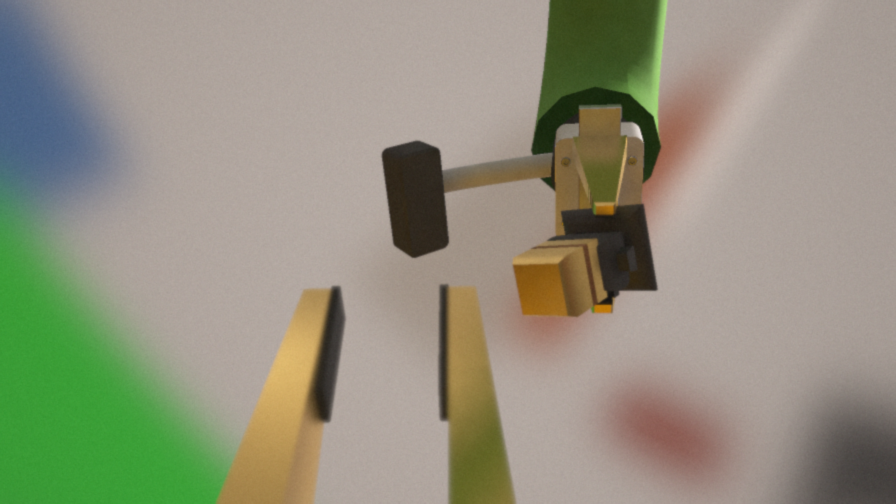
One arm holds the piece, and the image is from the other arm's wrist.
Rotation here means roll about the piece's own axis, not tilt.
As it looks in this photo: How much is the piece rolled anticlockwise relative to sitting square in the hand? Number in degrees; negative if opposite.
+14.7
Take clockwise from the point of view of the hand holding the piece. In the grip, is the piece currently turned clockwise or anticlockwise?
Clockwise
